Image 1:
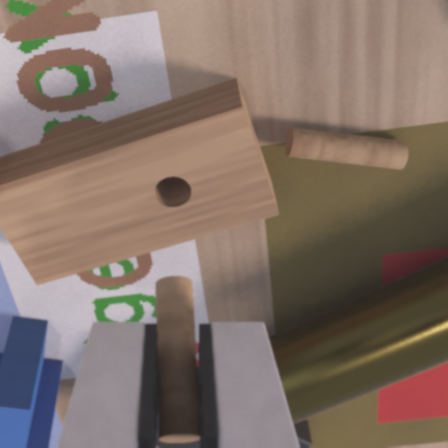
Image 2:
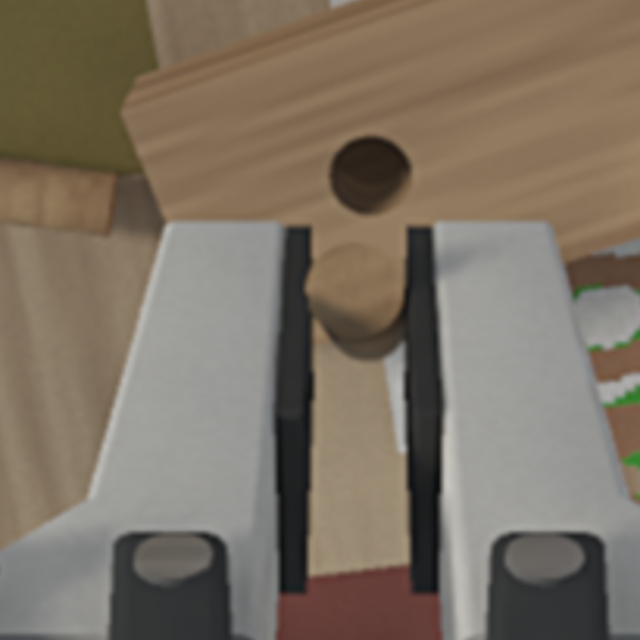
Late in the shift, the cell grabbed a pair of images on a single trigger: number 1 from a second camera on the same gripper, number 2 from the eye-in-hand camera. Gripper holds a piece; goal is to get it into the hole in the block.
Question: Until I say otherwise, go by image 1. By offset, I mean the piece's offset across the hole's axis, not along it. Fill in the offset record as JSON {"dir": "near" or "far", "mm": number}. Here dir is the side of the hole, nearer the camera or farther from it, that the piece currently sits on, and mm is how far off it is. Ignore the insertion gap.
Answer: {"dir": "near", "mm": 2.8}
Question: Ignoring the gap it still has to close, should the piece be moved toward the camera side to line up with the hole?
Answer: No
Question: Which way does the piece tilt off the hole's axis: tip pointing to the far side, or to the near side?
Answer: near side
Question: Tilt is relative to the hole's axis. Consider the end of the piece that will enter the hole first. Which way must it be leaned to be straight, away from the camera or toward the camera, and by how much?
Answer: Away from the camera, 25°
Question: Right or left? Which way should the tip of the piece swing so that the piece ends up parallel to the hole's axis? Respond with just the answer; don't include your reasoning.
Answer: right
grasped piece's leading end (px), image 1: (174, 283)
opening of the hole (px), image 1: (173, 192)
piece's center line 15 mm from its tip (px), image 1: (176, 358)
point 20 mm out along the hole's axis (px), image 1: (173, 243)
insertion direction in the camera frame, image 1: [-0.01, -0.57, 0.82]
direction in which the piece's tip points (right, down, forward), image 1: [-0.04, -0.87, 0.50]
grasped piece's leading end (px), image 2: (367, 321)
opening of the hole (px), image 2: (370, 176)
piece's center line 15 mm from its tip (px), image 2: (361, 307)
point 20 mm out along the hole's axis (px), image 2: (369, 234)
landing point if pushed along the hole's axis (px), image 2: (370, 201)
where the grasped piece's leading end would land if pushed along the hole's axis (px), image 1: (173, 182)
